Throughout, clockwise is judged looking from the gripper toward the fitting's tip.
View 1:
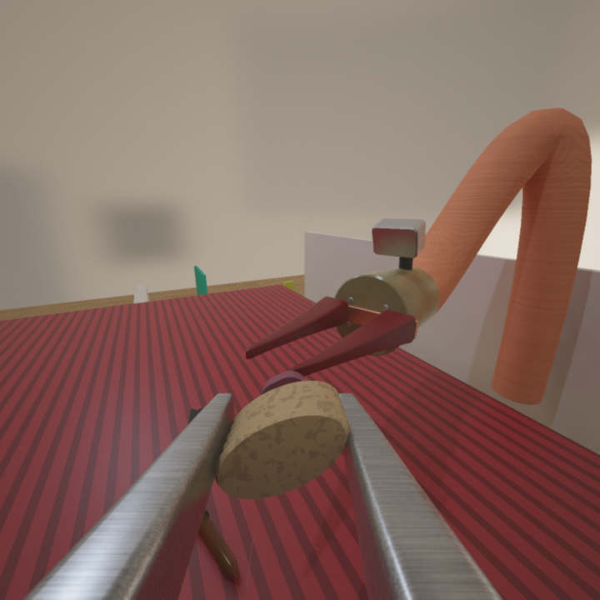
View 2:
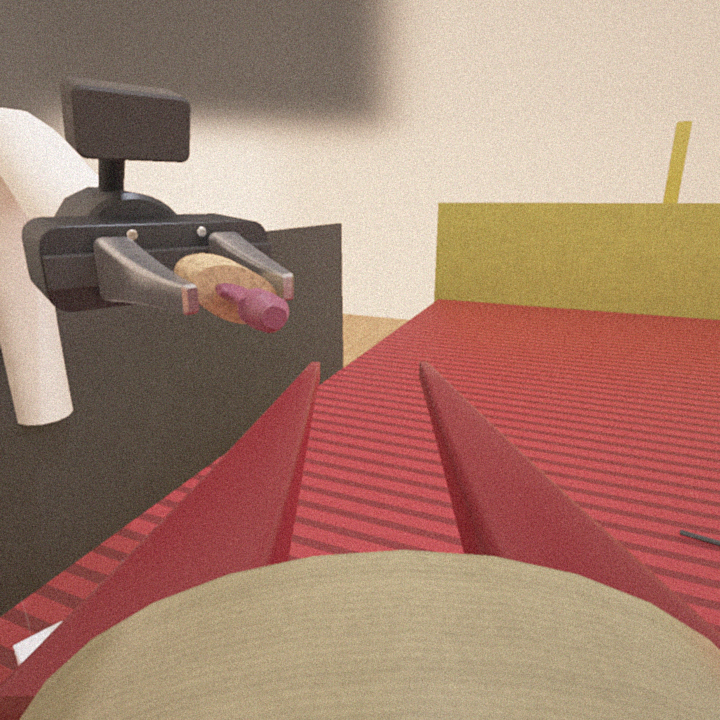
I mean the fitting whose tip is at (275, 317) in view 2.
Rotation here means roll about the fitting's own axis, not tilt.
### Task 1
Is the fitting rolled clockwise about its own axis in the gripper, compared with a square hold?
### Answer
no
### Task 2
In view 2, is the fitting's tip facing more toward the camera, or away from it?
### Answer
toward
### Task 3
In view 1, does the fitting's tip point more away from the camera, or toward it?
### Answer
away
